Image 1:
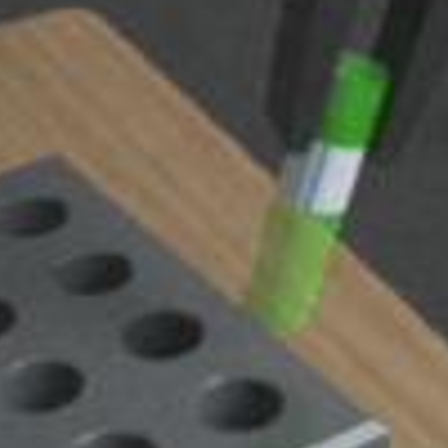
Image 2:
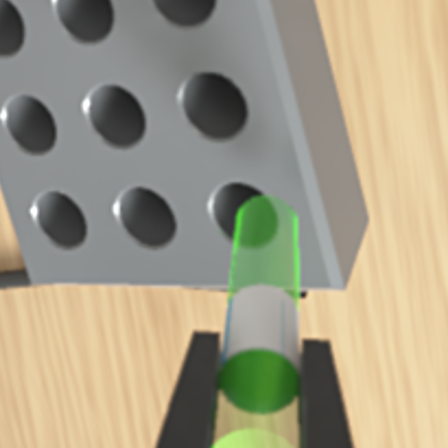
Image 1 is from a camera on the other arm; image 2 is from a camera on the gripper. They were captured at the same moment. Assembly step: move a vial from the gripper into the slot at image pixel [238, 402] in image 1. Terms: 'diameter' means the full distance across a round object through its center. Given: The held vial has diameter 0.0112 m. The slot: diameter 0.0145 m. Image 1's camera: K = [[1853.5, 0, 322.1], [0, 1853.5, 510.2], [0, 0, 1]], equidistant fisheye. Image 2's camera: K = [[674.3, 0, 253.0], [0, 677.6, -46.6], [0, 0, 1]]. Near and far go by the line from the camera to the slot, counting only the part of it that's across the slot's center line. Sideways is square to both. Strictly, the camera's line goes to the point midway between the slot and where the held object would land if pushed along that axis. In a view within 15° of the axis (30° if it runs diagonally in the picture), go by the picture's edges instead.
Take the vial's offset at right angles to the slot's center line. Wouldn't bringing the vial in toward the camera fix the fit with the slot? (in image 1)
Yes
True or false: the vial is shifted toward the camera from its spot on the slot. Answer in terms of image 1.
False
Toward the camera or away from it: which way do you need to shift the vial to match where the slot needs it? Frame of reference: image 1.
Toward
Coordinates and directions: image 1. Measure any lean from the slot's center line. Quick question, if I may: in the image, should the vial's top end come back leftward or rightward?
It should come back 18° leftward.
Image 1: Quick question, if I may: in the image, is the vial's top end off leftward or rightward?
It is off 18° rightward.
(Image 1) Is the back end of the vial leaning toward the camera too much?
No
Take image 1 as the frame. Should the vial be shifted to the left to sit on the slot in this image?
Yes
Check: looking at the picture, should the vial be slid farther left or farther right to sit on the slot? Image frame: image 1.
Farther left
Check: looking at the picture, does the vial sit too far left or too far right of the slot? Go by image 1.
Too far right
